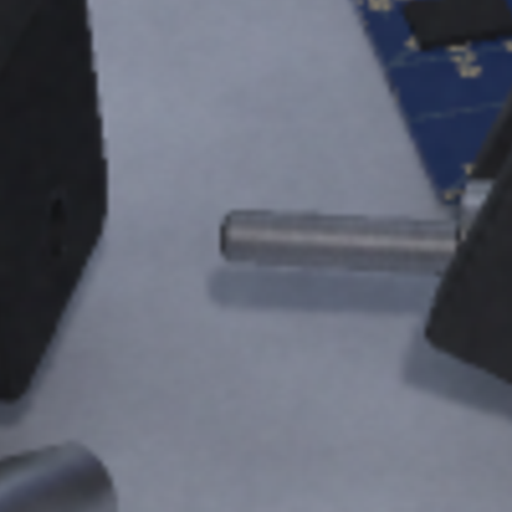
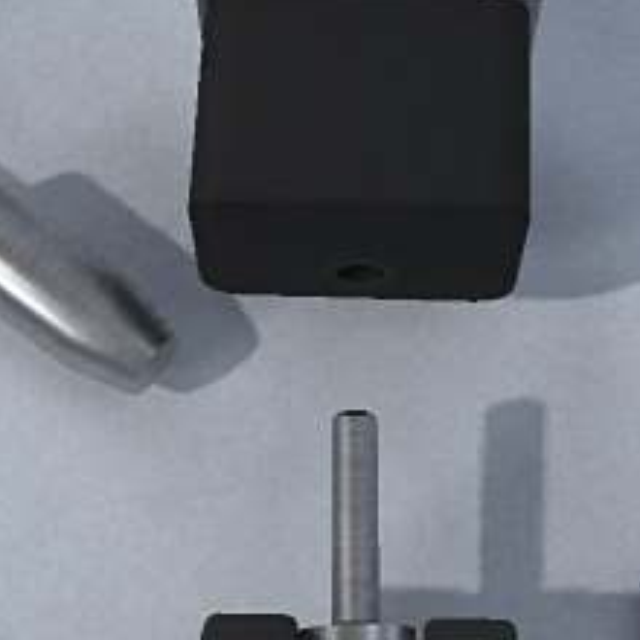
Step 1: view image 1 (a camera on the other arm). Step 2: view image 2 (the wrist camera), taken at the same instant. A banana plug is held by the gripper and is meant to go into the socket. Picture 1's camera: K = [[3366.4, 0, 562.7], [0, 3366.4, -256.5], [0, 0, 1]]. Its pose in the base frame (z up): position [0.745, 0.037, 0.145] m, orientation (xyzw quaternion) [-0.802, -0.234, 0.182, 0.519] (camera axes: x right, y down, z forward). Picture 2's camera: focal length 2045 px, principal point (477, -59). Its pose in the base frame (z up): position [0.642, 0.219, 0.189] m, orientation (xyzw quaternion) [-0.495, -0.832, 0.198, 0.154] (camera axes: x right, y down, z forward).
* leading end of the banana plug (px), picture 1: (223, 235)
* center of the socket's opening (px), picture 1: (56, 228)
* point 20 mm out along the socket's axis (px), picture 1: (320, 235)
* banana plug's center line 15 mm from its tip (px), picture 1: (424, 247)
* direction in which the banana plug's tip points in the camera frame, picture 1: [-1.00, -0.05, 0.07]
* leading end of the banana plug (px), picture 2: (354, 413)
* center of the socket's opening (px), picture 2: (360, 273)
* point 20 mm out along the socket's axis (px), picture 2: (351, 498)
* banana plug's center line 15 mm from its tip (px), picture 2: (355, 593)
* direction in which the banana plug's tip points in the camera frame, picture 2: [-0.03, -0.91, 0.42]
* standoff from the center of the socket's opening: 12.7 mm
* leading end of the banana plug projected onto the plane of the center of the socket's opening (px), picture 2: (360, 273)
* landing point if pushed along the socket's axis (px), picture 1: (56, 231)
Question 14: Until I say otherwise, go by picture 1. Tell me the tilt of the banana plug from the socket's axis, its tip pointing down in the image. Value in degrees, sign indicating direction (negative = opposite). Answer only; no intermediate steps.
-2
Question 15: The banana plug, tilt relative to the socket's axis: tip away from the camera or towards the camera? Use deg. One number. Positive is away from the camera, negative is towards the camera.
-4
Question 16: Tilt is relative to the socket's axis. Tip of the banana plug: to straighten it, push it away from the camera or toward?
Away
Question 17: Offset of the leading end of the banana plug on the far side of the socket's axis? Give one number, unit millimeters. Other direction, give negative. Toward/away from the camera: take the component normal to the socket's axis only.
0.1
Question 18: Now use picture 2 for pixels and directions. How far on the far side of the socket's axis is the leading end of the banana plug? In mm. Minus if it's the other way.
0.2
